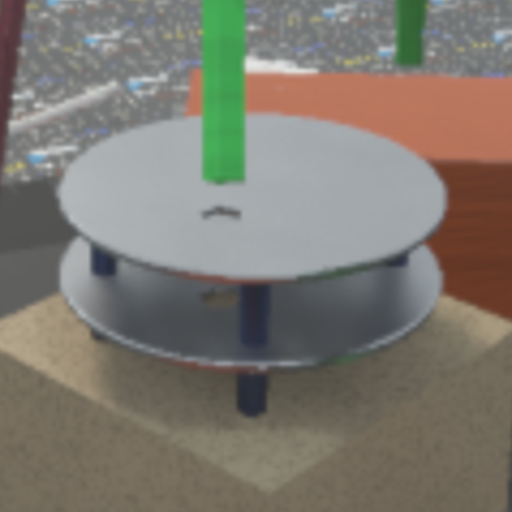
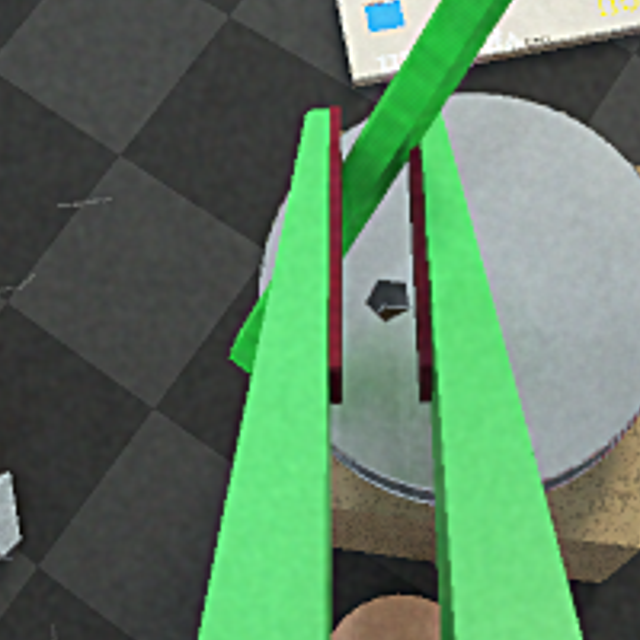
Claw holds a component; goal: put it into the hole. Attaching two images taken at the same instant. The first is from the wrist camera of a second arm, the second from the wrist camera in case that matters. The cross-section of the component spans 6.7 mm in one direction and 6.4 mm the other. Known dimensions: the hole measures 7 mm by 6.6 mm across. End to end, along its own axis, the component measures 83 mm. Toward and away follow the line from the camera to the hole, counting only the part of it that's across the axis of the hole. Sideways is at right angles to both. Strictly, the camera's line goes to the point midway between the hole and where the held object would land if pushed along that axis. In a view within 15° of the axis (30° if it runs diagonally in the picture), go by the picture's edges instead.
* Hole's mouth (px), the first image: (222, 214)
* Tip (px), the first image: (225, 181)
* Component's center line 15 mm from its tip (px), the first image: (225, 83)
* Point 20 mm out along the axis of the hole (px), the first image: (224, 102)
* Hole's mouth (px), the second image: (388, 298)
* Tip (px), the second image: (251, 354)
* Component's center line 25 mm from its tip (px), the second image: (312, 257)
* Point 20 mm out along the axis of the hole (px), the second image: (381, 259)
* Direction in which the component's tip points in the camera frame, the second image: [-0.37, 0.63, 0.68]
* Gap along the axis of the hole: 16 mm
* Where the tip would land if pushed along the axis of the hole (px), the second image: (266, 380)
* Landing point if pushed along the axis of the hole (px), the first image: (224, 279)
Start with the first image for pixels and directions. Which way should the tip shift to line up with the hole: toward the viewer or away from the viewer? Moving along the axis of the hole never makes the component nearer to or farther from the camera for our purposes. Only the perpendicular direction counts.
Away
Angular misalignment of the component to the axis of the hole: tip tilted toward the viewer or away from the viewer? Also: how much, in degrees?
33 degrees toward
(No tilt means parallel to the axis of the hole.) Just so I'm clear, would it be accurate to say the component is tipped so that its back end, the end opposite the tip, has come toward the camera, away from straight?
No
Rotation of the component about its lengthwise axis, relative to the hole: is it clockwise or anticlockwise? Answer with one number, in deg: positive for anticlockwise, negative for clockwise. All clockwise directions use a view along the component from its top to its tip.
10
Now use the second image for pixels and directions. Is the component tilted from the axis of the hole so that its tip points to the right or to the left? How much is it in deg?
31 degrees left
